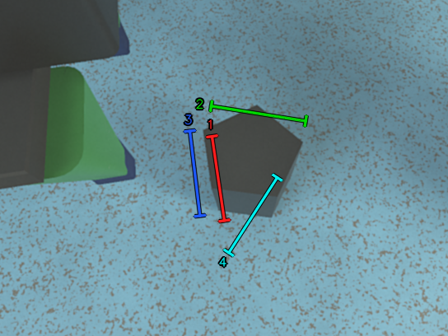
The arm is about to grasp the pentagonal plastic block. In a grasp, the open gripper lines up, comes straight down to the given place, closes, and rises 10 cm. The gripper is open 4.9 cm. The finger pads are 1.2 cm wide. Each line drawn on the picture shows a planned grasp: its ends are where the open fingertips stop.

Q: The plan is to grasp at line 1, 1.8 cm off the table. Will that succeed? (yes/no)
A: yes
